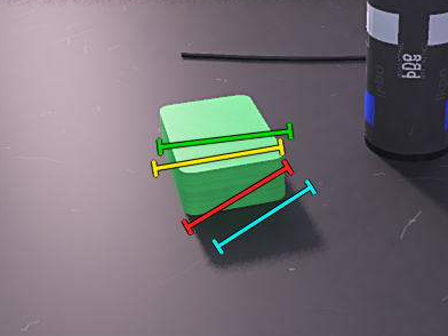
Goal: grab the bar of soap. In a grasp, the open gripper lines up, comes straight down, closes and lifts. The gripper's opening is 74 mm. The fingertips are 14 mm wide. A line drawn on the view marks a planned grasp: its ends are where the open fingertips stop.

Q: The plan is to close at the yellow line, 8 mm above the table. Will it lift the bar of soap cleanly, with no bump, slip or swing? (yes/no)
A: yes
